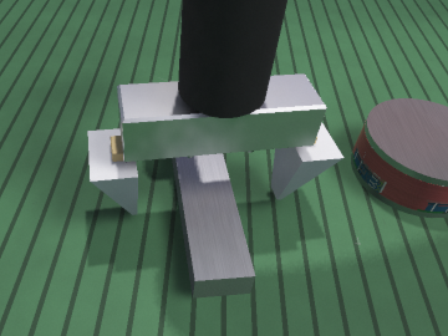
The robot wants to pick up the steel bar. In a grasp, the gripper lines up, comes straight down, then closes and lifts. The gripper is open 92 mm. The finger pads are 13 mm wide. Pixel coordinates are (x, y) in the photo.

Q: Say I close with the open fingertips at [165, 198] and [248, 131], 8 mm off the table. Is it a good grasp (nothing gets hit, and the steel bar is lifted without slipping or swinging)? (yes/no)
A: no
